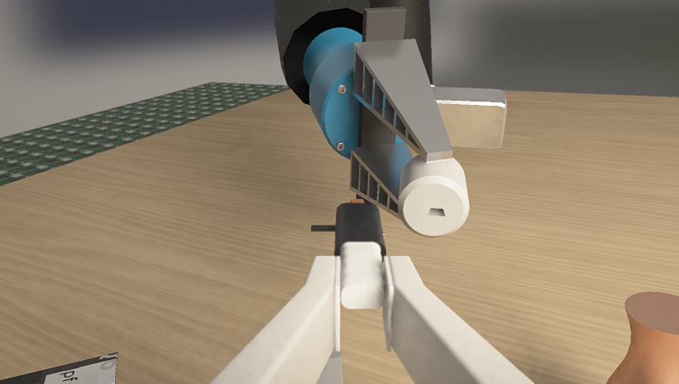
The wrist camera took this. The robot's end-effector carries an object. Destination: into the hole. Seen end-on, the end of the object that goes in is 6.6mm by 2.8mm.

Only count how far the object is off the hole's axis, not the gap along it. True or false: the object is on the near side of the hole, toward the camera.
True
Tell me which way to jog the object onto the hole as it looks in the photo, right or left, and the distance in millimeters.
Right, 31.4 millimeters
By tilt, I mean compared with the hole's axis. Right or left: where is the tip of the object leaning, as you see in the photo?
left
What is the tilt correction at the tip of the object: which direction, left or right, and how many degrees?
Right, 7°
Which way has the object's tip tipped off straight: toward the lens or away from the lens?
Away from the lens, by 8°.
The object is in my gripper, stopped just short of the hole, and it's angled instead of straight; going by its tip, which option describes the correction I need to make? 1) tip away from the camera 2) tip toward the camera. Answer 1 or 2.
2
